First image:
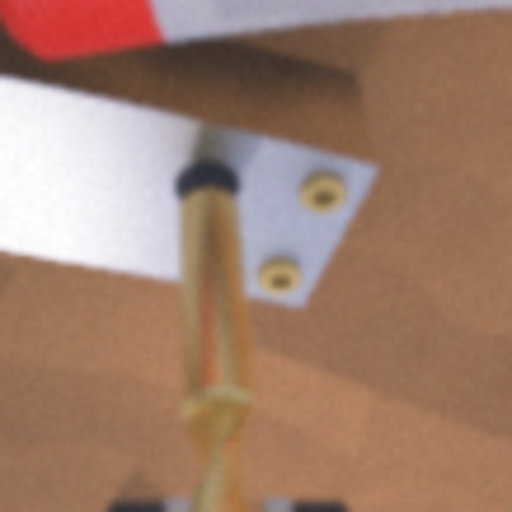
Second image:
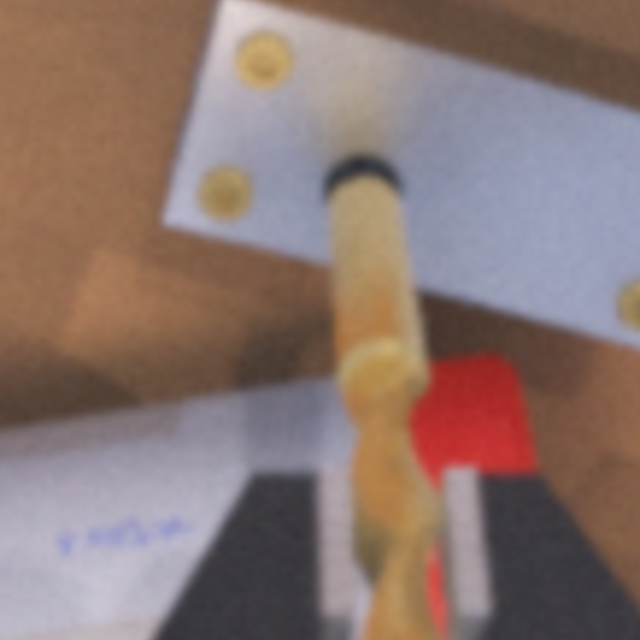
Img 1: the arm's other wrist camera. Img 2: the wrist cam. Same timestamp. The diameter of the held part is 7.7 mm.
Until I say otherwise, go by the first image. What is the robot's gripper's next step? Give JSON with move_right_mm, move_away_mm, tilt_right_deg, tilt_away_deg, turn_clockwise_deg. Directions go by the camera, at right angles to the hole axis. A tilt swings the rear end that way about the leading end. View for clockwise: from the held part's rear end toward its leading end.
{"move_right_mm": 0.0, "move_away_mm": 0.0, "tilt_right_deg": 0, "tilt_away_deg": 0, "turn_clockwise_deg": 0}
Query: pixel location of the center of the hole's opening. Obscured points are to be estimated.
(207, 186)
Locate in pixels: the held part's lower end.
(208, 208)
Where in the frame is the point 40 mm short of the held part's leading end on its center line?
(222, 465)
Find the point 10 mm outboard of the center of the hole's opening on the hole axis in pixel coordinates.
(210, 237)
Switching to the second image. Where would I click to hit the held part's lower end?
(364, 209)
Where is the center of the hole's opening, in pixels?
(362, 190)
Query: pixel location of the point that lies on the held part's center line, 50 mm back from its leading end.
(395, 504)
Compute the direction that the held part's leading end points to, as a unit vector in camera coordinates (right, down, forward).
[0.00, -0.63, 0.77]
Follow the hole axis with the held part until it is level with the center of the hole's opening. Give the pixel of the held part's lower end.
(362, 190)
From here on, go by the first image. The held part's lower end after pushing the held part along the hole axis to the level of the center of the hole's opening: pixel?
(207, 186)
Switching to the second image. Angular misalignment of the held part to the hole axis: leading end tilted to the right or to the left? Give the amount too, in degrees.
0°
